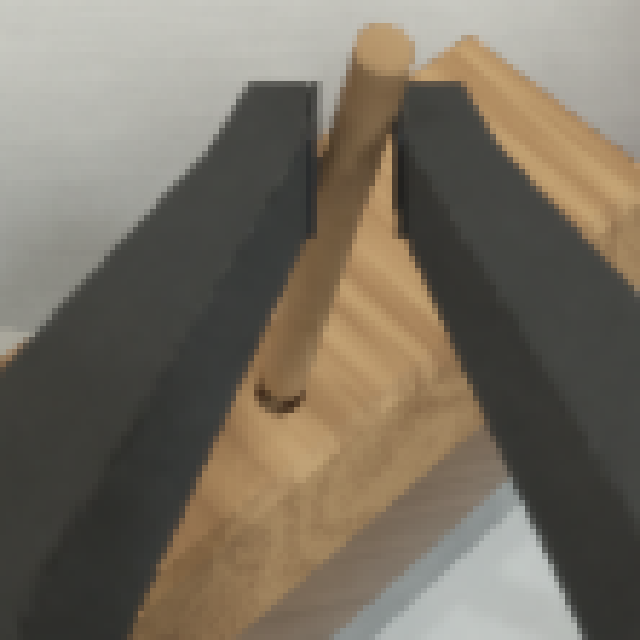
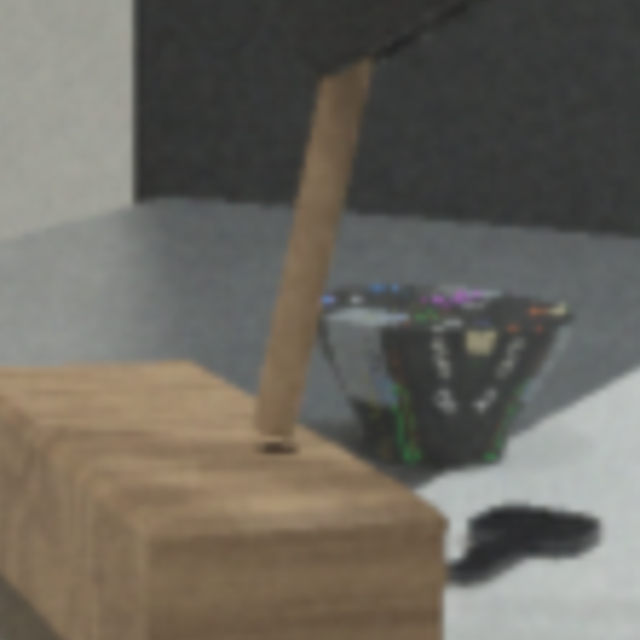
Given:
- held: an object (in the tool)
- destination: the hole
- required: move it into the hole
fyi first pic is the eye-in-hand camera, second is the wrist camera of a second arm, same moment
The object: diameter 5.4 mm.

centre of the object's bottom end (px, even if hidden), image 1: (283,377)
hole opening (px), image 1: (279,391)
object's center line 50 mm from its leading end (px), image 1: (357,139)
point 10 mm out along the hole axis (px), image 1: (277,340)
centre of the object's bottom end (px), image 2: (272,433)
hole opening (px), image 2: (277,448)
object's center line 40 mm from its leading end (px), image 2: (341,102)
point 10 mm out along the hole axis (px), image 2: (278,367)
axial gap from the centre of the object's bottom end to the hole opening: 1.7 mm
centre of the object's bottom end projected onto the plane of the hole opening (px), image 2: (272,447)
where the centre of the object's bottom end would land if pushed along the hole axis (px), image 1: (284,385)
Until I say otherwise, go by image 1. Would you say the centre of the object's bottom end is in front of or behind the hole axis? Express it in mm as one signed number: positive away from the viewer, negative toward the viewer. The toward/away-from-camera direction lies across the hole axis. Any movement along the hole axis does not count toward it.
0.8
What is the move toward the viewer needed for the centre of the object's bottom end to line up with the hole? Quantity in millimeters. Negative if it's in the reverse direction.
0.8
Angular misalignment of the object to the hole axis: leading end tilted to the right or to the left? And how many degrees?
left, 9°
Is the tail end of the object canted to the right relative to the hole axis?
yes
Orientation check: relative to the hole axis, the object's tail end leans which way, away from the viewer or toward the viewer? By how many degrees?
toward, 9°
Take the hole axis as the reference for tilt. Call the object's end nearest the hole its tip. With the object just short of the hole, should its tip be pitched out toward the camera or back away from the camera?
Out toward the camera
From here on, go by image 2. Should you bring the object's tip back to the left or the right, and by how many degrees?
The right, 11°
